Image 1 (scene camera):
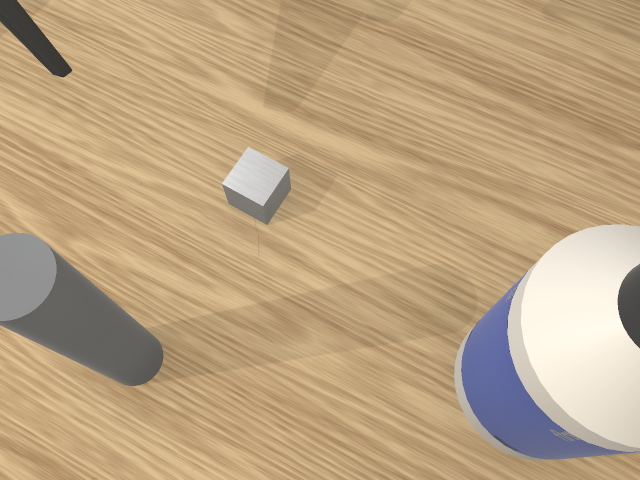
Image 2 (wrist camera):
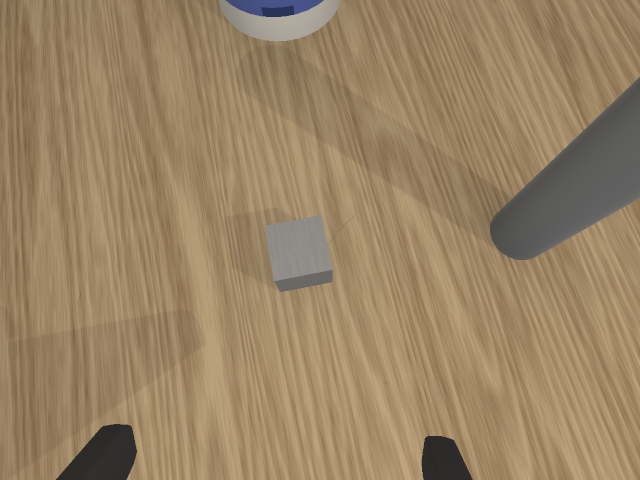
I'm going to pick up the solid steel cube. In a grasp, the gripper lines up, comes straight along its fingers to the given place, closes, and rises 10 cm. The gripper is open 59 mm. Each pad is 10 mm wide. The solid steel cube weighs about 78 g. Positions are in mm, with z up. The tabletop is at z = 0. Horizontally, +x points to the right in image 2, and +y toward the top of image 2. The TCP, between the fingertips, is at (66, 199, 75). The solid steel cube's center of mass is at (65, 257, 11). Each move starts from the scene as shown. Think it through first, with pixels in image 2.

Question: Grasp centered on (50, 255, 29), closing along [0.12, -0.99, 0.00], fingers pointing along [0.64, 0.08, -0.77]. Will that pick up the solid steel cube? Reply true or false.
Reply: Open fingertips: (246, 170) and (258, 331)
Their height above the table: 29 mm
Way in: clear.
Between the pads: nothing. They close 9 mm short of it.
Answer: false

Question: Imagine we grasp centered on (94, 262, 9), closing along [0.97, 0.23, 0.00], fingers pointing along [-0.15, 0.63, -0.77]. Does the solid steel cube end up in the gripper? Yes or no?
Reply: Open fingertips: (301, 259) and (444, 225)
Their height above the table: 9 mm
Way in: a finger hits the solid steel cube at (304, 274).
Answer: No

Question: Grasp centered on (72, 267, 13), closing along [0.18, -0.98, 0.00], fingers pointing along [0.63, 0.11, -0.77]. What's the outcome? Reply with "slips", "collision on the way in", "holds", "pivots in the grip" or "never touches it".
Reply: Open fingertips: (304, 161) and (330, 301)
Their height above the table: 13 mm
Way in: clear.
The fingers overlap it by 16 mm from their tips.
Width at the pads: 21 mm
Once gripped, the pads press on it head-on.
Weight: about 78 g
Center of mass: (299, 255)
The pads can hold that.
Answer: holds

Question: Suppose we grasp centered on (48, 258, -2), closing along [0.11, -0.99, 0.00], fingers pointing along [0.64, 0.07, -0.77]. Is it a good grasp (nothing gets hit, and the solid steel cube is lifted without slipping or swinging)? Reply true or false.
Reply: Open fingertips: (255, 197) and (266, 332)
Their height above the table: -2 mm
Way in: a finger hits the table at (250, 336).
Answer: false

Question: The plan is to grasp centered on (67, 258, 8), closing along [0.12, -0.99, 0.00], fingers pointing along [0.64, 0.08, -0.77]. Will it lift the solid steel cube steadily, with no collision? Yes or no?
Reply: Open fingertips: (296, 186) and (312, 327)
Their height above the table: 8 mm
Way in: clear.
The fingers overlap it by 19 mm from their tips.
Width at the pads: 21 mm
Once gripped, the pads press on it head-on.
Weight: about 78 g
Center of mass: (299, 255)
The pads can hold that.
Answer: Yes

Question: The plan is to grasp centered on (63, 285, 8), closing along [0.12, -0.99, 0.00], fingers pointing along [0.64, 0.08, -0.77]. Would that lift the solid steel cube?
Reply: Open fingertips: (288, 130) and (302, 259)
Their height above the table: 8 mm
Way in: a finger hits the solid steel cube at (269, 252).
Answer: No
